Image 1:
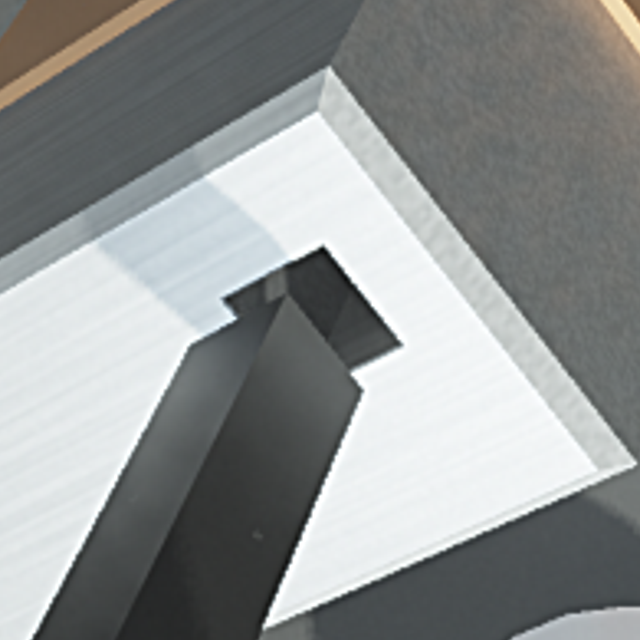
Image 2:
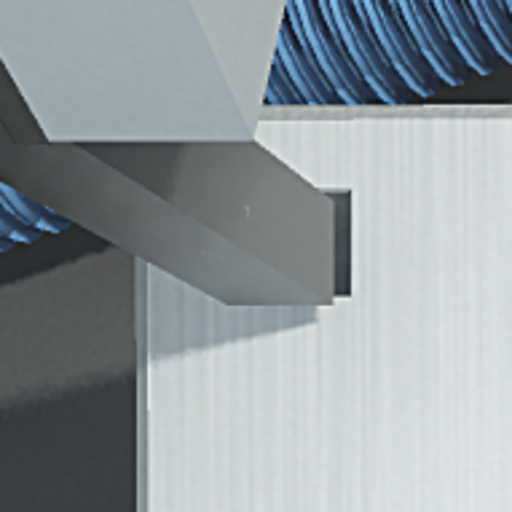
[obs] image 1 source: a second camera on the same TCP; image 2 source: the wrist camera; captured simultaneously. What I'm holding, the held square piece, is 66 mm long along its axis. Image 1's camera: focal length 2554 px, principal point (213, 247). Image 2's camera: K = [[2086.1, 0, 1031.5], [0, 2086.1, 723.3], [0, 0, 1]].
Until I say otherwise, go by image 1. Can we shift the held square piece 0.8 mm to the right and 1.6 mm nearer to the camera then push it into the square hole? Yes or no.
Yes. It's already straight, so go ahead.
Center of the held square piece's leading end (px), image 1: (277, 364)
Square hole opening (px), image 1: (312, 322)
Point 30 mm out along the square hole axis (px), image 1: (174, 613)
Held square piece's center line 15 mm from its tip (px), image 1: (210, 504)
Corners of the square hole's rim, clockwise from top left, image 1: (223, 299), (322, 246), (402, 345), (302, 395)
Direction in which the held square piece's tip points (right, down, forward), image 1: [0.29, -0.53, 0.80]
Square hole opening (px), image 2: (297, 243)
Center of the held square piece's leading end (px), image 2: (282, 254)
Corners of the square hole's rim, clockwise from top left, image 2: (244, 191), (349, 190), (350, 295), (244, 296)
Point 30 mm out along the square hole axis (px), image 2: (142, 138)
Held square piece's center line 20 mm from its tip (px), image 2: (181, 188)
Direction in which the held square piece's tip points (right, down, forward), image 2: [0.00, 0.01, 1.00]
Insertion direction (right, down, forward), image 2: [0.00, 0.01, 1.00]
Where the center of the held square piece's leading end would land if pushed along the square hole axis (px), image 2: (298, 264)
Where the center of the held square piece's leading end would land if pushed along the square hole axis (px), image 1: (292, 334)
